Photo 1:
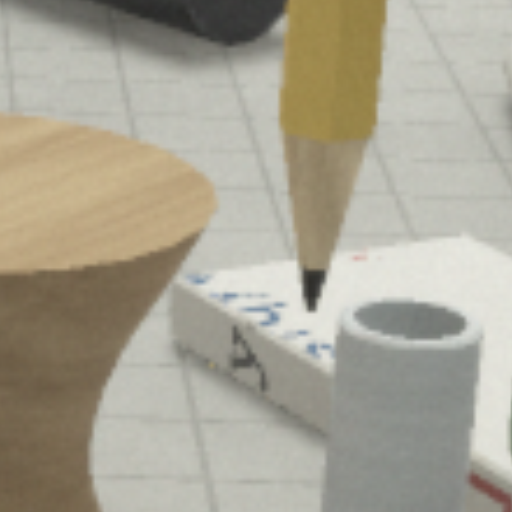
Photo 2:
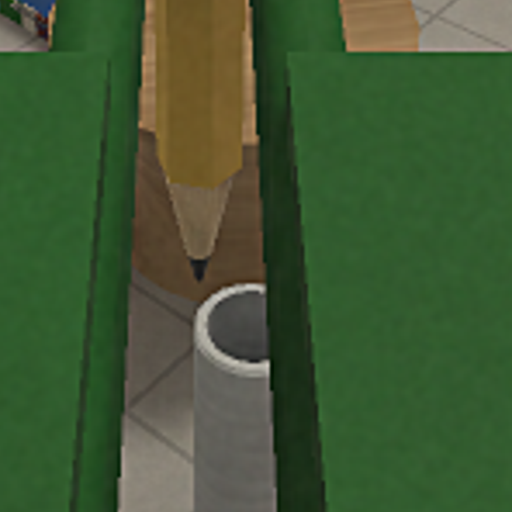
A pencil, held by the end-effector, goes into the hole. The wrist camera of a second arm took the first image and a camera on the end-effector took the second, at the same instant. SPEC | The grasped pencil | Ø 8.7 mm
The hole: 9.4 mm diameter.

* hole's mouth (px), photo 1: (411, 319)
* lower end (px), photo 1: (310, 309)
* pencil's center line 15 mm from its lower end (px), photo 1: (325, 137)
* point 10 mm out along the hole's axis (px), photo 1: (422, 205)
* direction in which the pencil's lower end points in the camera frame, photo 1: [-0.03, 0.94, 0.35]
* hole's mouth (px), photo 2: (252, 325)
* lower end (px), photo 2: (199, 278)
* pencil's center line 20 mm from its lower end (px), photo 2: (199, 128)
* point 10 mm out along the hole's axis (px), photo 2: (254, 251)
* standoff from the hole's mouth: 0.1 mm
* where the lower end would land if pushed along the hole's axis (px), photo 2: (199, 279)
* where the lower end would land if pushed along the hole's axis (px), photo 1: (310, 310)

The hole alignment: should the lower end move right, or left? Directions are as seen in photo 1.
right

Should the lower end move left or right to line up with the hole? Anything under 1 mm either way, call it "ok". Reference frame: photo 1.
right
